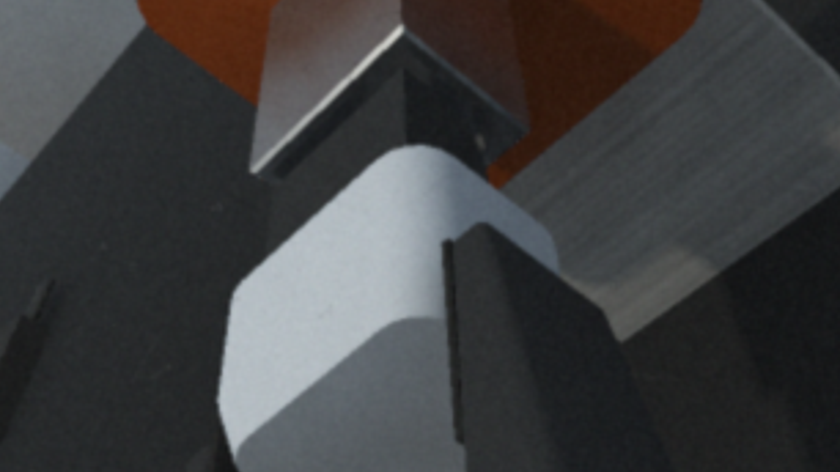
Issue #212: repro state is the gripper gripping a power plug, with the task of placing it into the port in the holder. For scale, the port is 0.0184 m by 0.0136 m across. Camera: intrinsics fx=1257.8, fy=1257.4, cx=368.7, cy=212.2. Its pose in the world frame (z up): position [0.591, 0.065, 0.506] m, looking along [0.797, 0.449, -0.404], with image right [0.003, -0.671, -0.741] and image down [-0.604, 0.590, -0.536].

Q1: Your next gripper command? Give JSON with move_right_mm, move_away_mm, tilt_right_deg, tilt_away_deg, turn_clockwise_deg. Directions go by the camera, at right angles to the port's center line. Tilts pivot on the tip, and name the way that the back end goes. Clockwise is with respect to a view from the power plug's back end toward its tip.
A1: {"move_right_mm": 0.0, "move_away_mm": 0.0, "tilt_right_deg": 0, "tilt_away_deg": 0, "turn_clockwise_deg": 0}

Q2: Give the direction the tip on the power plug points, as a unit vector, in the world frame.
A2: [1.00, 0.00, 0.00]

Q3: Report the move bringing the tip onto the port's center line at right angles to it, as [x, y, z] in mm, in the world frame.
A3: [0.0, 0.0, 0.0]

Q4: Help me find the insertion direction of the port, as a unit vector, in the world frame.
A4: [1.00, 0.00, 0.00]

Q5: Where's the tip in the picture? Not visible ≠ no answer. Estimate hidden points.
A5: (388, 168)

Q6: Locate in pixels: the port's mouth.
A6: (388, 153)

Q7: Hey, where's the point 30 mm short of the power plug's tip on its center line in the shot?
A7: (392, 402)

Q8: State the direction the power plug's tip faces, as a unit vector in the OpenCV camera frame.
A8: [0.00, -0.60, 0.80]

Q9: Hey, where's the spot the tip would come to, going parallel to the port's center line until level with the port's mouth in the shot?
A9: (388, 153)

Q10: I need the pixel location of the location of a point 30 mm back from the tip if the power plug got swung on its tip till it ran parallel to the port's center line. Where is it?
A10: (392, 402)

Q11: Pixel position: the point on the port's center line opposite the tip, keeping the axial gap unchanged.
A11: (388, 168)
